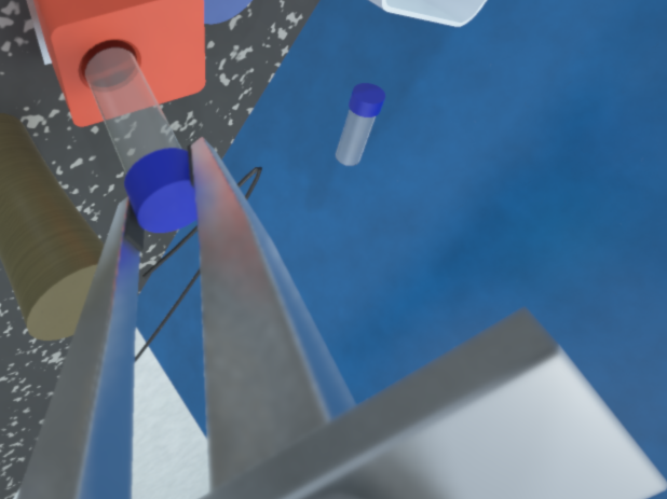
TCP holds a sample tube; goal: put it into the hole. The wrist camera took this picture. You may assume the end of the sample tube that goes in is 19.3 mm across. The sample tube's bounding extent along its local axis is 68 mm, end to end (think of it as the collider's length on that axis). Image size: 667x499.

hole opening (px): (110, 66)
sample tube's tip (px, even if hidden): (110, 68)
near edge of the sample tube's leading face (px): (102, 51)
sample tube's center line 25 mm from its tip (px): (131, 112)
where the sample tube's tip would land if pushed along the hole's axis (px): (108, 65)
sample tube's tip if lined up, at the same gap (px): (111, 69)

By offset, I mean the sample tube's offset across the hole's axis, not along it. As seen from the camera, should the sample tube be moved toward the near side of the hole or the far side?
far

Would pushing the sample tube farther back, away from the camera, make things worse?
No
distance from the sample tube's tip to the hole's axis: 1 mm
